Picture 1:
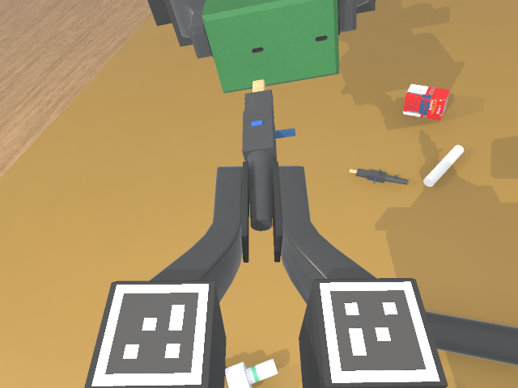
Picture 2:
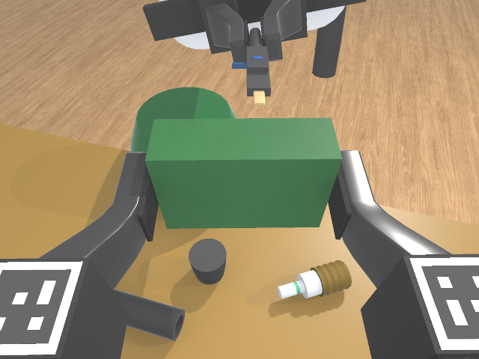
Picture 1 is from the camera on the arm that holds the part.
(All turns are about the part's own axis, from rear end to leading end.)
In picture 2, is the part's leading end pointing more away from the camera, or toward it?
Toward

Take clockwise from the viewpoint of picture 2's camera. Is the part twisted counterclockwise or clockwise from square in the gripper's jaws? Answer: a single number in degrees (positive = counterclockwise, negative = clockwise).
-10
